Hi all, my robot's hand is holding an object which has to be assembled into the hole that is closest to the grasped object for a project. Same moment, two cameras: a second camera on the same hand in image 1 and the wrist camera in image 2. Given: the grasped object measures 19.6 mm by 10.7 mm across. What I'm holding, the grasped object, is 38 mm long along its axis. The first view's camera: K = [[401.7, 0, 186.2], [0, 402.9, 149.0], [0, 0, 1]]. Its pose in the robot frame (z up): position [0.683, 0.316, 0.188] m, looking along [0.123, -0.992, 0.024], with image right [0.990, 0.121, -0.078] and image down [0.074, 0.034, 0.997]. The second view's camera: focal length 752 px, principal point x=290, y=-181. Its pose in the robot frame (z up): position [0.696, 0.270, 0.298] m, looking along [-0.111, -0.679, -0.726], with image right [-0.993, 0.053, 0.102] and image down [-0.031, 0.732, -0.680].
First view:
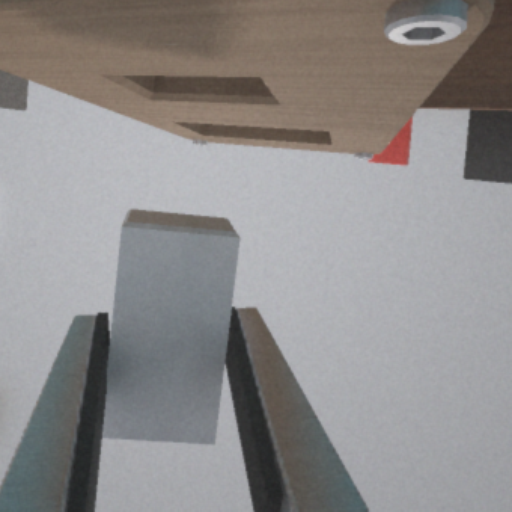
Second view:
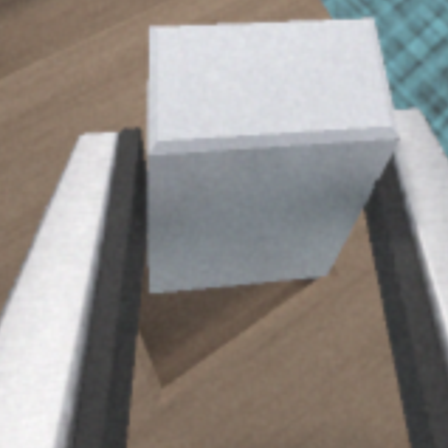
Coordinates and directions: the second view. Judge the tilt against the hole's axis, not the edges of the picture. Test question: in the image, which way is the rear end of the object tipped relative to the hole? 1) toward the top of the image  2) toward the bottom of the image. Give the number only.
1
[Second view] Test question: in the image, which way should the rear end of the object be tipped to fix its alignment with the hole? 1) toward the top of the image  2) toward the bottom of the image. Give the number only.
2
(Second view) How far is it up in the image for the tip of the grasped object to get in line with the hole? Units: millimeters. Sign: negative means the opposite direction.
-0.3
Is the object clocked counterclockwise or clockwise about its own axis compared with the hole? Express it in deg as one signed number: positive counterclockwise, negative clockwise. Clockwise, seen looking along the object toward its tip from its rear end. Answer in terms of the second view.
-26
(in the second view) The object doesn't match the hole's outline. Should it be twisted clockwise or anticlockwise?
anticlockwise
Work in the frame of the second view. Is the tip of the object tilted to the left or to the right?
The tip is tilted to the right.
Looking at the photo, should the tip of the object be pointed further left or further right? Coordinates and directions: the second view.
It should be pointed further left.
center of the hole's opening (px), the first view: x=195, y=90
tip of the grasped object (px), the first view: x=180, y=219
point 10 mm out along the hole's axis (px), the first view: x=188, y=145
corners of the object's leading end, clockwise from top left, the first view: x=131, y=208, x=227, y=218, x=235, y=231, x=126, y=221
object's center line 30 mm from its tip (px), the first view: x=162, y=380
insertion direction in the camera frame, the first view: [0.12, -0.99, 0.07]
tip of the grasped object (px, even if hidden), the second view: x=235, y=234
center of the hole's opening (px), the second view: x=220, y=266
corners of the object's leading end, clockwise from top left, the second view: x=156, y=198, x=307, y=186, x=318, y=271, x=155, y=287
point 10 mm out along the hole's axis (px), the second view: x=226, y=254
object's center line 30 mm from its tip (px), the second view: x=261, y=119
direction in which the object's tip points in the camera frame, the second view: [-0.13, 0.72, 0.69]
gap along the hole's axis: 23.2 mm
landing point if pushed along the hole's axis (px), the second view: x=219, y=263
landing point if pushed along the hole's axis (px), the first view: x=195, y=91
